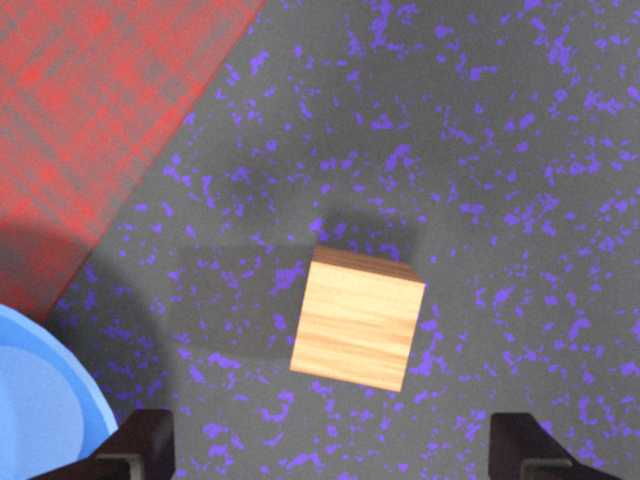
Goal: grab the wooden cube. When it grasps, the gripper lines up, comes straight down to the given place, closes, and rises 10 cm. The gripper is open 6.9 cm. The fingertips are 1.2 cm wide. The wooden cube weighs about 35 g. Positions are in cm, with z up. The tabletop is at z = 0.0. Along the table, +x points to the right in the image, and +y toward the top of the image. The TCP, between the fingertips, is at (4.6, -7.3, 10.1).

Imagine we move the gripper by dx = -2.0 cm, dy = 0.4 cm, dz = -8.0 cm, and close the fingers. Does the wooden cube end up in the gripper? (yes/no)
no
